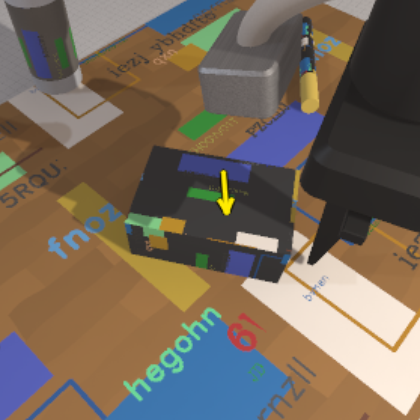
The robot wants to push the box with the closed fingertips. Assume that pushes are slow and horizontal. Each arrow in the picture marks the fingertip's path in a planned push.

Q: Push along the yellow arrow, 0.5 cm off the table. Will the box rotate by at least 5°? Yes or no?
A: Yes
